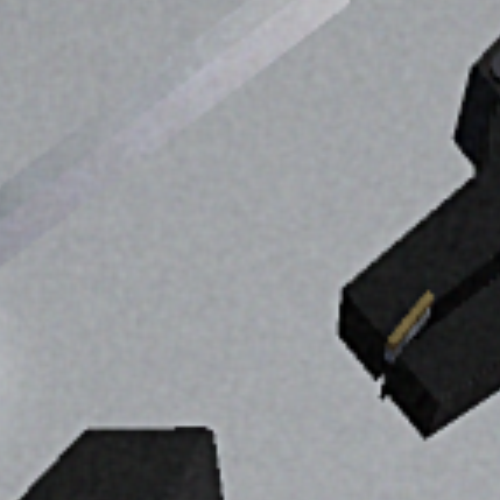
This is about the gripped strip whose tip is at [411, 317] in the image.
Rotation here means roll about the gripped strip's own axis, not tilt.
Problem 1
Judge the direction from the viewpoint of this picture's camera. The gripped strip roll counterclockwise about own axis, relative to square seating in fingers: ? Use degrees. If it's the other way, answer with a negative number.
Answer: +13

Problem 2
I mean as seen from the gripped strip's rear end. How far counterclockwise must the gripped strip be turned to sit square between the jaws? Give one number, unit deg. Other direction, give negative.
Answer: +13

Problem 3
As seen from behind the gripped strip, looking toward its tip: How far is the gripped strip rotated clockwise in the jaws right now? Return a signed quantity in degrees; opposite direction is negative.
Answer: +13

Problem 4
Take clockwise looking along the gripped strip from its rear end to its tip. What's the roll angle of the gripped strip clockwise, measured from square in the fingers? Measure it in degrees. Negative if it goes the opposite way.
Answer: +13
